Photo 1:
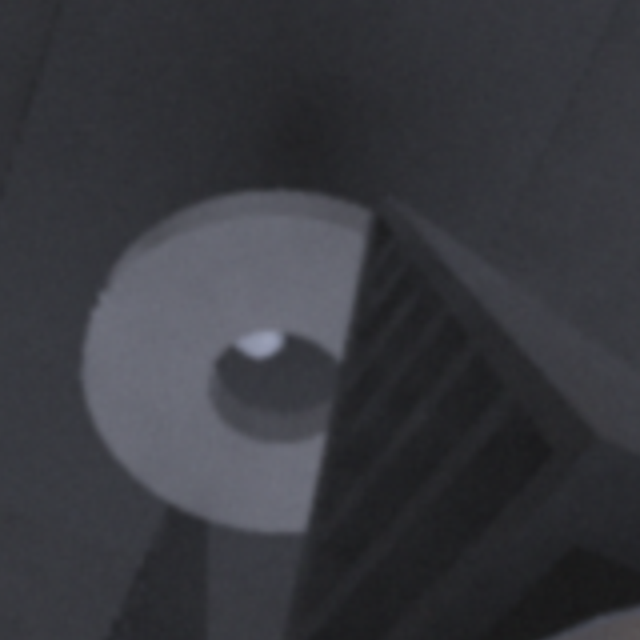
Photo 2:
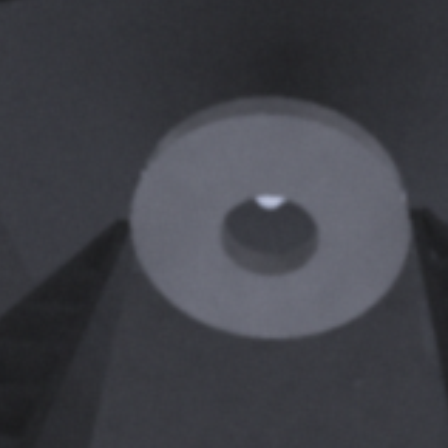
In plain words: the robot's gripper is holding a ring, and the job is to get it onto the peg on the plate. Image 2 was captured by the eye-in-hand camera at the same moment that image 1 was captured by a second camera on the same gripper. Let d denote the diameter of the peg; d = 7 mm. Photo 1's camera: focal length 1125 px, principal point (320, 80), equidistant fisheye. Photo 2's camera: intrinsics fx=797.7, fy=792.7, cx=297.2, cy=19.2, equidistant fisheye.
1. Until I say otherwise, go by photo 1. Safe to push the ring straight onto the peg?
Yes. It's lined up and straight, so guide it straight on.
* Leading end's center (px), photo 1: (280, 359)
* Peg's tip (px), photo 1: (258, 341)
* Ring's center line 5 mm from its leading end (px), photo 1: (278, 380)
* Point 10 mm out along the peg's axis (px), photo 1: (253, 383)
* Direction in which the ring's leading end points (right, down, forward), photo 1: [0.02, -0.35, 0.94]
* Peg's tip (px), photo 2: (269, 195)
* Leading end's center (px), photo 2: (271, 216)
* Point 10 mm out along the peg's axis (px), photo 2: (267, 225)
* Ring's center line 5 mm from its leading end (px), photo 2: (269, 230)
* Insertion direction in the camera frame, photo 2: [0.02, -0.35, 0.94]
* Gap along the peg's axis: 1.7 mm
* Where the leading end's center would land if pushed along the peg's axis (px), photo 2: (271, 211)
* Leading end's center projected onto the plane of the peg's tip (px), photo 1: (281, 352)
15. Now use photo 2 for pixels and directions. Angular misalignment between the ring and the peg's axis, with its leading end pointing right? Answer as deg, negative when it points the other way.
0
